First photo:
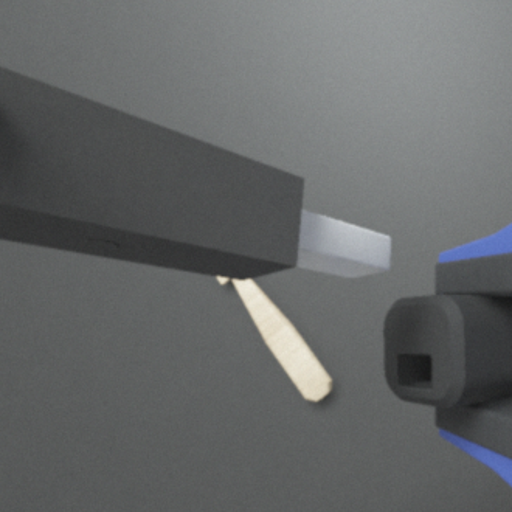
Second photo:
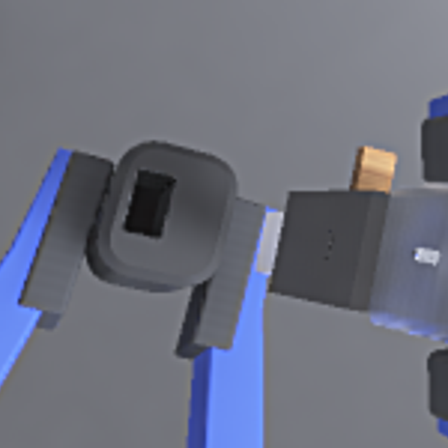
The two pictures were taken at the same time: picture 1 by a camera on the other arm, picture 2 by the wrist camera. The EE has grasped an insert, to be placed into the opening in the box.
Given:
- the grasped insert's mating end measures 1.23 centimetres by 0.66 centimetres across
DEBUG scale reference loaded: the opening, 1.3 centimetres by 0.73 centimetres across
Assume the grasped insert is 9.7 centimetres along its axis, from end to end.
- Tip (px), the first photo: (371, 258)
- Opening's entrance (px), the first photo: (412, 371)
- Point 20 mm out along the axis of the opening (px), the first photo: (327, 380)
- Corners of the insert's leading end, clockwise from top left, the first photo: (354, 248), (391, 238), (389, 270), (352, 278)
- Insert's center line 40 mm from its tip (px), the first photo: (127, 195)
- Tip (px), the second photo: (275, 244)
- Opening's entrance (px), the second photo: (150, 203)
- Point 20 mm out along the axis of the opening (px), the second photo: (165, 189)
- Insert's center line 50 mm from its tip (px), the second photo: (389, 255)
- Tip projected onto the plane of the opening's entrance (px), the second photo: (260, 249)
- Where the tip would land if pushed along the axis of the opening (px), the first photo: (422, 263)
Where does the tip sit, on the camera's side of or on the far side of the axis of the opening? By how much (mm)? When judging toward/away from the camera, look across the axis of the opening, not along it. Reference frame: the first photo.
Camera's side, 3.9 mm
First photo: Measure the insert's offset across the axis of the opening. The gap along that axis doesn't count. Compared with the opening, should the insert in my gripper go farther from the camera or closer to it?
It should go farther from the camera.
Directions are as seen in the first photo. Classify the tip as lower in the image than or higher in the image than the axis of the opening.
Higher
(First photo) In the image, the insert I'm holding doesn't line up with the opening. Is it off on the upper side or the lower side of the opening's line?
upper
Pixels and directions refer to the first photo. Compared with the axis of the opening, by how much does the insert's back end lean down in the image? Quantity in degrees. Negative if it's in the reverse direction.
-7
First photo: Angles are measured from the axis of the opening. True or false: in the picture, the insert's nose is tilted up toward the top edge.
False
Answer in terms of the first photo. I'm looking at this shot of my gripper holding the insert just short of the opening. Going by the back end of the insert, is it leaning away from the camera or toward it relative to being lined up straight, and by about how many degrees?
Toward the camera, 6°
